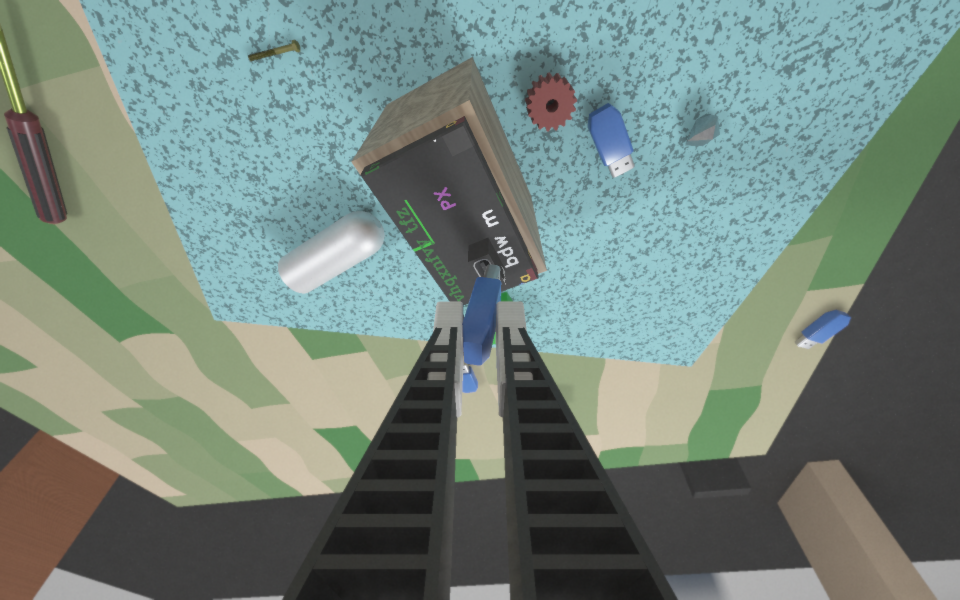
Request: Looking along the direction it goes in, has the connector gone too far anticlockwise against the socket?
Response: No
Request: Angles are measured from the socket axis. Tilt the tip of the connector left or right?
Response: Left
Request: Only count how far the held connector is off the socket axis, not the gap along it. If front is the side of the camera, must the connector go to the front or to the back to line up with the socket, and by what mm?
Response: To the back, 3 mm.
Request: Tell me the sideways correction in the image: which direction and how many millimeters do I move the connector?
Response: Left, 2 mm
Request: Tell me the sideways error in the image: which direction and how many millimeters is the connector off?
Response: Right, 2 mm
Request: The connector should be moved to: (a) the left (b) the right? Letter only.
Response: a
